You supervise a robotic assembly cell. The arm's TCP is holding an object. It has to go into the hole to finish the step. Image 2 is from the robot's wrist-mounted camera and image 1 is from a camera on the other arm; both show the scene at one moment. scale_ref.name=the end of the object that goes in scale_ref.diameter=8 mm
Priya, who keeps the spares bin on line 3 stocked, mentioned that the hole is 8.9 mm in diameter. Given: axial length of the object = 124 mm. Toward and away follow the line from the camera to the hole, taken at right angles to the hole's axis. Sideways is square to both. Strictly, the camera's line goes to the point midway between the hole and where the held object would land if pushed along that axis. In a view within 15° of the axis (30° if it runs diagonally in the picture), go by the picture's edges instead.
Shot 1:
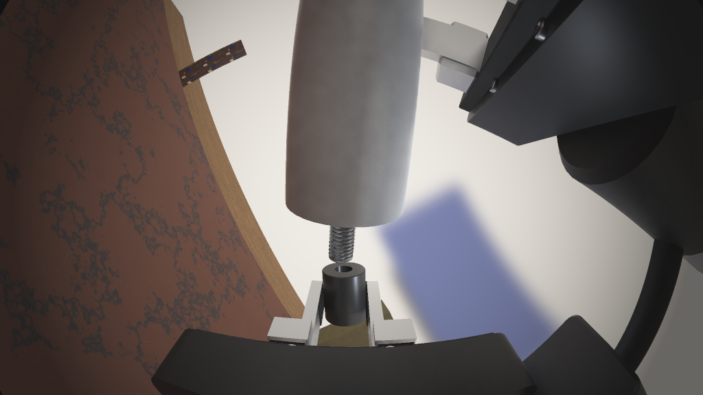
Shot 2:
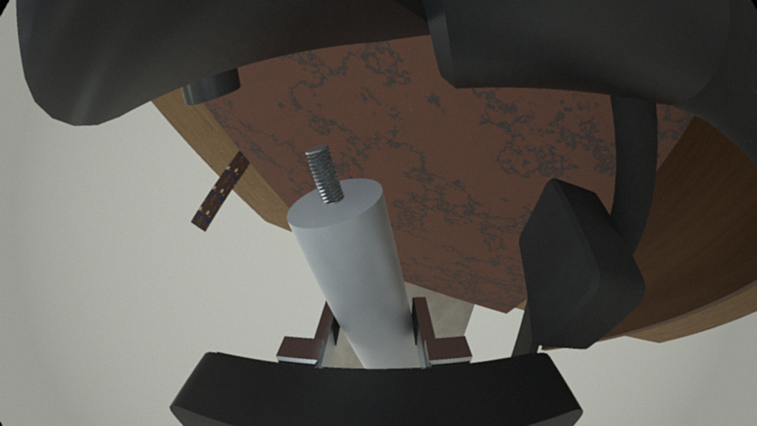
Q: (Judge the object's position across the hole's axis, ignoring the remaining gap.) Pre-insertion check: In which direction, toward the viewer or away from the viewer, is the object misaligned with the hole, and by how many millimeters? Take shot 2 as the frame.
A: Toward the viewer, 27.6 mm
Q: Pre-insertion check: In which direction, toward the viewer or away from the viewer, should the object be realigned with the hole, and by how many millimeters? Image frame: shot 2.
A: Away from the viewer, 27.6 mm
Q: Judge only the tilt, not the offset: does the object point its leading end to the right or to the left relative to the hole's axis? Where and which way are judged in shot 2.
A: left
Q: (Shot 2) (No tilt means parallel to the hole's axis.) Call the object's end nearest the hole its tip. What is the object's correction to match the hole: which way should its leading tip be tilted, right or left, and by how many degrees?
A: Right, 6.2 degrees
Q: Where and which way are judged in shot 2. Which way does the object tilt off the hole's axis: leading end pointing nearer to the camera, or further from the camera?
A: further
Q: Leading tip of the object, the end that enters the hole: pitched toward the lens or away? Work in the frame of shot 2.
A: Away
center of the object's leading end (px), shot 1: [340, 257]
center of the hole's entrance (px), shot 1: [343, 269]
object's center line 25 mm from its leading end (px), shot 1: [346, 180]
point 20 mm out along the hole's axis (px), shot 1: [342, 230]
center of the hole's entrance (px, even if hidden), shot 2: [213, 95]
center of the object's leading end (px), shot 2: [316, 148]
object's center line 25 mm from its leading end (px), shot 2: [338, 216]
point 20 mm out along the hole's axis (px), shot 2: [226, 144]
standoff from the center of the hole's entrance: 20.3 mm
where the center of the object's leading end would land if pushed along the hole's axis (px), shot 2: [308, 84]
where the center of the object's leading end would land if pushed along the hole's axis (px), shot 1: [342, 311]
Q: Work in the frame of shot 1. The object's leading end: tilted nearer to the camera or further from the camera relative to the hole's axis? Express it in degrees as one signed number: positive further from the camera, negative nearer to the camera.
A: +13.7
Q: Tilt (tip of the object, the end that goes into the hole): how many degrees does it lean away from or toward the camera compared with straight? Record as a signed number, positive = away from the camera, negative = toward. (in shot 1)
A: 13.7°
